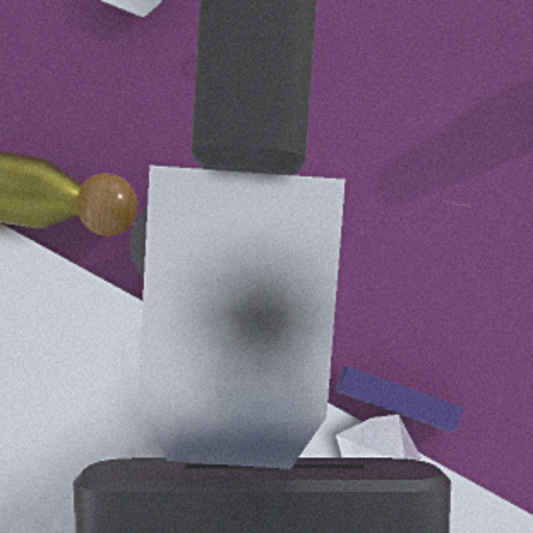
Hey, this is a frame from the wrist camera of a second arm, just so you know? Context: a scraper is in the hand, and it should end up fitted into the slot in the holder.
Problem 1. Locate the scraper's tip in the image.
[228, 464]
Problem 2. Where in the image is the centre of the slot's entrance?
[274, 466]
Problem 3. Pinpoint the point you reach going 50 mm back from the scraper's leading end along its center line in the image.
[251, 115]
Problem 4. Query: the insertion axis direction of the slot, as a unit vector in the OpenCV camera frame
[0.00, 0.99, 0.14]
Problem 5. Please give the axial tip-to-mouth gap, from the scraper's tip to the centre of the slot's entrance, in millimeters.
3.1 mm
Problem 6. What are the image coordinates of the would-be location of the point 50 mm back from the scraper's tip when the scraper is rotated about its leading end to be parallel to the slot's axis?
[226, 111]
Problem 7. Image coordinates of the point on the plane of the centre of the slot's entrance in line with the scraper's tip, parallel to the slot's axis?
[229, 484]
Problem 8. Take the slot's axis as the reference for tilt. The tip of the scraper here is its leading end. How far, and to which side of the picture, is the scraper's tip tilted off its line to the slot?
4° to the left
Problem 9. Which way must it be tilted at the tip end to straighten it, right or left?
right
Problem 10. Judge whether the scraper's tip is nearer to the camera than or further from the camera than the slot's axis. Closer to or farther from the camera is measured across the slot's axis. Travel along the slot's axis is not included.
nearer
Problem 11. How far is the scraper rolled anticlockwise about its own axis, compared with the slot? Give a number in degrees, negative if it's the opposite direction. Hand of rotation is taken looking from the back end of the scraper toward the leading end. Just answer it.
0
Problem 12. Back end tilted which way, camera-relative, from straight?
Away from the camera.
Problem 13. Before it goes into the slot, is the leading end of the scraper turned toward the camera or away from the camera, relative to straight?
toward
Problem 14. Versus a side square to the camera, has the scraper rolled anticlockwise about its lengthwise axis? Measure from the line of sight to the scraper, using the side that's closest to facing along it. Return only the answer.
no
